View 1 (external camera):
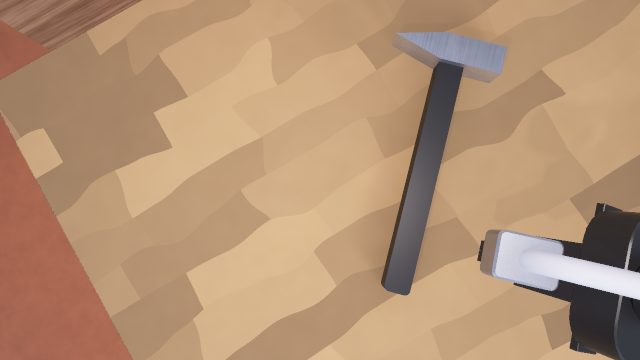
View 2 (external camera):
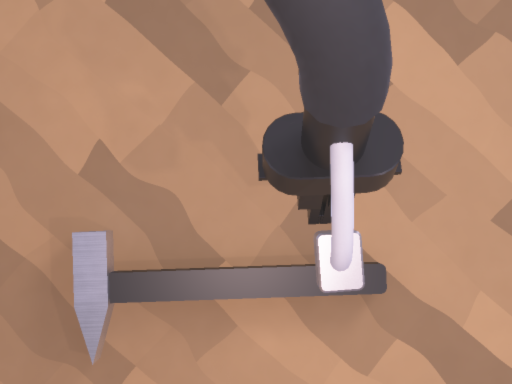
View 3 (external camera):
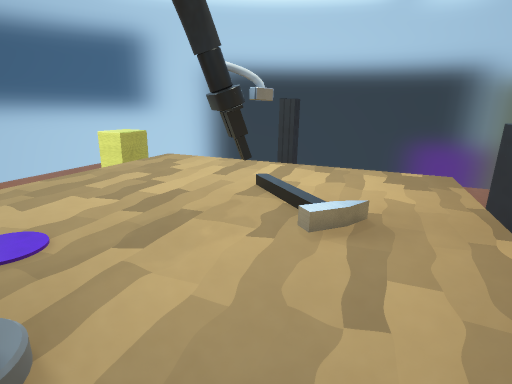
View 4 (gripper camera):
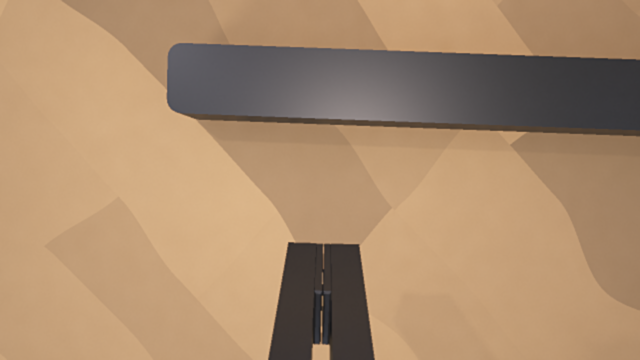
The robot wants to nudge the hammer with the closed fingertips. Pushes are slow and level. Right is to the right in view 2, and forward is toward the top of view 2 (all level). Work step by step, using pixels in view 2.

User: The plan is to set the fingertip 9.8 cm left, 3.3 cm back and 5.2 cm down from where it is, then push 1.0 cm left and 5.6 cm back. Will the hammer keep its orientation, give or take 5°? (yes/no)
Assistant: Center of mass: (113, 283)
Path: (206, 250) to (195, 310)
Looking along the push, its line passes 8.0 cm left of the center of mass.
Pushing on the left turns it clockwise.
Answer: no
